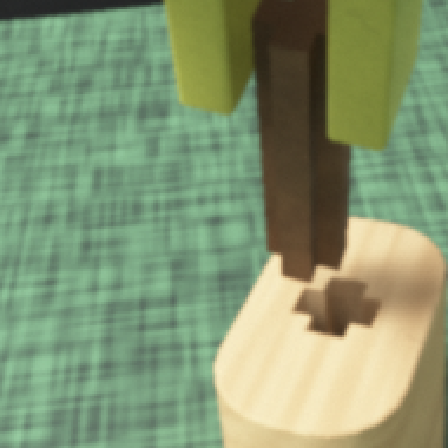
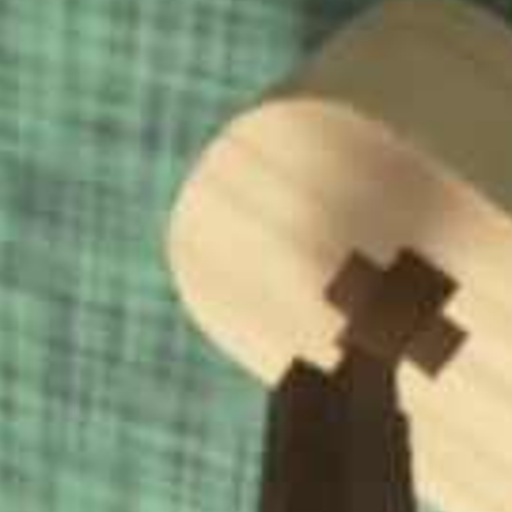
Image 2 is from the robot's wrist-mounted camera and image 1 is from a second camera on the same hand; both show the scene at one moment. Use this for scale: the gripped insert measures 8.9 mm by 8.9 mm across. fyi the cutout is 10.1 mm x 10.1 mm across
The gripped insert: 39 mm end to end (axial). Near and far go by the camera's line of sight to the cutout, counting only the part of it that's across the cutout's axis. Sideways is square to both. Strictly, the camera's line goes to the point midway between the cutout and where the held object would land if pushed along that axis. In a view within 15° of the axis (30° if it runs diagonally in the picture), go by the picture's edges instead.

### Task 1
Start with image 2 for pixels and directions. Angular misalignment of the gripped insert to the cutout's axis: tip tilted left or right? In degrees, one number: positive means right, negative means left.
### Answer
-16
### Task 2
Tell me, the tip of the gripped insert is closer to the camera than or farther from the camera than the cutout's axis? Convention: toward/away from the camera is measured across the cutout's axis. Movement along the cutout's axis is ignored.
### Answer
farther
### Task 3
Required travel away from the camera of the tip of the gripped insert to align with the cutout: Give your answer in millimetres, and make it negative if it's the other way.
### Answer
-3.2
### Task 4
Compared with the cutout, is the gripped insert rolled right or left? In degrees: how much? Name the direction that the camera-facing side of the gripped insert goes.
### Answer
left, 1°
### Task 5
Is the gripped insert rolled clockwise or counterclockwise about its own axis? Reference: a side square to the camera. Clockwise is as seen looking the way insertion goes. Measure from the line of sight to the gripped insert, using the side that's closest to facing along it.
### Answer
clockwise
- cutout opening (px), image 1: (337, 305)
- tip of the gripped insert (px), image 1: (307, 249)
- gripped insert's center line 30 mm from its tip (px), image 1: (304, 79)
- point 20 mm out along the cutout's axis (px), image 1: (329, 171)
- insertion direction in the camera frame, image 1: [0.07, 0.86, 0.50]
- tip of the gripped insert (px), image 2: (339, 404)
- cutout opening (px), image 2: (394, 315)
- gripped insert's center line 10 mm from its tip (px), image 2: (338, 486)
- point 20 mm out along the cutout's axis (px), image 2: (299, 451)
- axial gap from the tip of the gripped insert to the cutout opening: 8.5 mm
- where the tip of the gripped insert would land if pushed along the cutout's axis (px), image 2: (376, 350)
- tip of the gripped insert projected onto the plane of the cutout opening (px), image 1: (311, 303)
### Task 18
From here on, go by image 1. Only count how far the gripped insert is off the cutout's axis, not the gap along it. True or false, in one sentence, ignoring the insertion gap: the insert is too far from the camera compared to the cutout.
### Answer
True, it is too far from the camera.
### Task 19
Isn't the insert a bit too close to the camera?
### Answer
No
